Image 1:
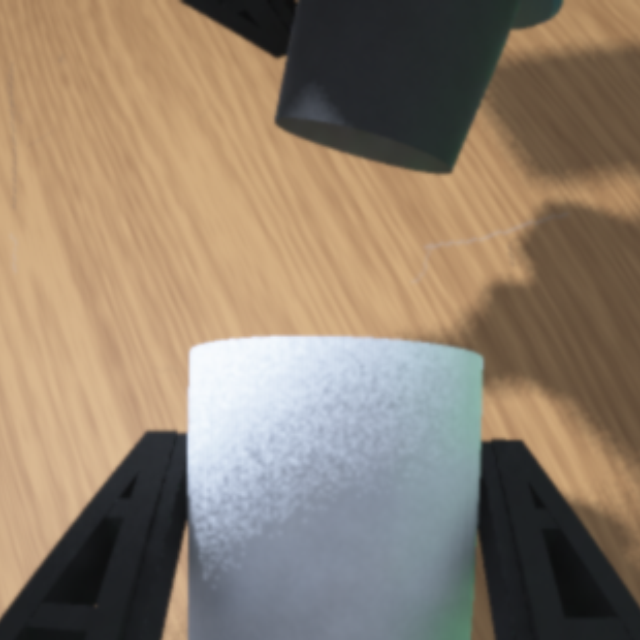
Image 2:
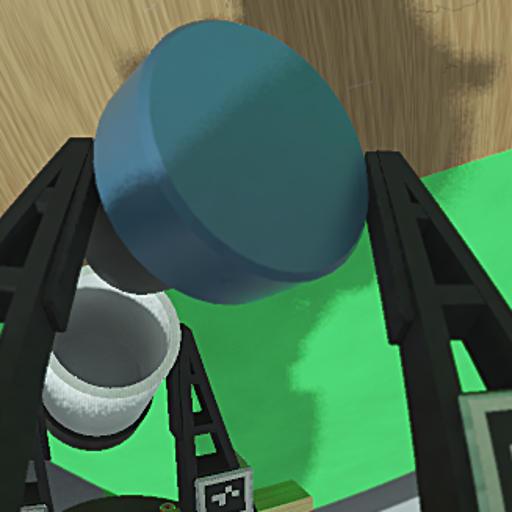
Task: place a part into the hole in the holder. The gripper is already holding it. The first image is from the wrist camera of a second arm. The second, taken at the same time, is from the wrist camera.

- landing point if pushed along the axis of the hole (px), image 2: (115, 298)
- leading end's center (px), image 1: (363, 146)
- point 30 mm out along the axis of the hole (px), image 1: (342, 113)
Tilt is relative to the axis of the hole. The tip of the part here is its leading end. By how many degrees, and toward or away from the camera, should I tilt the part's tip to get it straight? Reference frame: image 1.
14 degrees, toward the camera.
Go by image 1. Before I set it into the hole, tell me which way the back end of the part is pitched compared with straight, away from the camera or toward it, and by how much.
Toward the camera by 14°
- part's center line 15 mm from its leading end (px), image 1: (394, 43)
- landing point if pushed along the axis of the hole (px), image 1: (359, 362)
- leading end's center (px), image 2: (135, 232)
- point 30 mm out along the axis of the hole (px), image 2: (128, 263)
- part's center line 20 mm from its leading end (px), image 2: (190, 194)
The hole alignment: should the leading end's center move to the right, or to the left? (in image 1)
left
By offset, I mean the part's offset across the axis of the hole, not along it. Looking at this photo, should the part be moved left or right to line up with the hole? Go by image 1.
It should be moved left.
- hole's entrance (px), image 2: (109, 328)
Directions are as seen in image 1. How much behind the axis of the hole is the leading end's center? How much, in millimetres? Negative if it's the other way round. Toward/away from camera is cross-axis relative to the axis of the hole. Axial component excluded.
7
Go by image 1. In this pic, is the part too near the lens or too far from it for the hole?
Too far
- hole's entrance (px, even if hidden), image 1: (336, 355)
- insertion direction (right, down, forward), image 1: [-0.02, 1.00, 0.09]
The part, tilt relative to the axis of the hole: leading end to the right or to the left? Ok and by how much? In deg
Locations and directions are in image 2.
19° left
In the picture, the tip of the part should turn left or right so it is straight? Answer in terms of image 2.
right
